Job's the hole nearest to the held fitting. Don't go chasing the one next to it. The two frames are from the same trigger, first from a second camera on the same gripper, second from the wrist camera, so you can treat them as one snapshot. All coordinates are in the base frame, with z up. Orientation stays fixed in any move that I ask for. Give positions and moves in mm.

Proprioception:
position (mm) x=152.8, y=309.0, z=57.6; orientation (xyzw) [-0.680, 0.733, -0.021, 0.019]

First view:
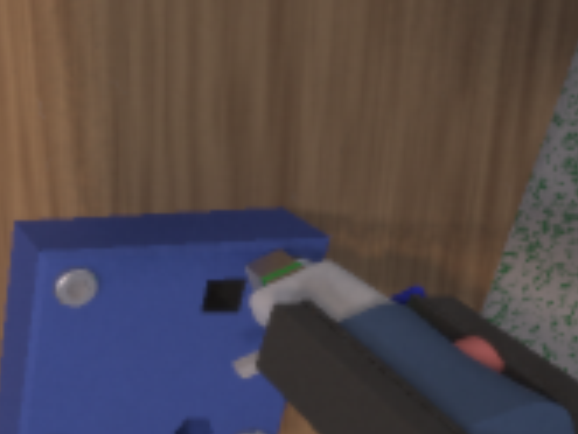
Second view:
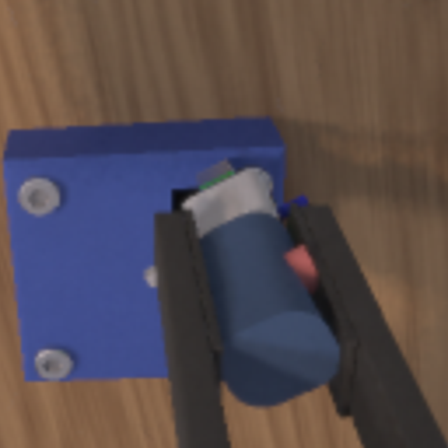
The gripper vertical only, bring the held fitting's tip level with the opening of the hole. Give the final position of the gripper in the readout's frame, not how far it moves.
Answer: x=152.8, y=309.0, z=55.2
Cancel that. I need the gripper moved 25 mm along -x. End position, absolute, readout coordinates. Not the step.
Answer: x=127.8, y=309.0, z=57.6
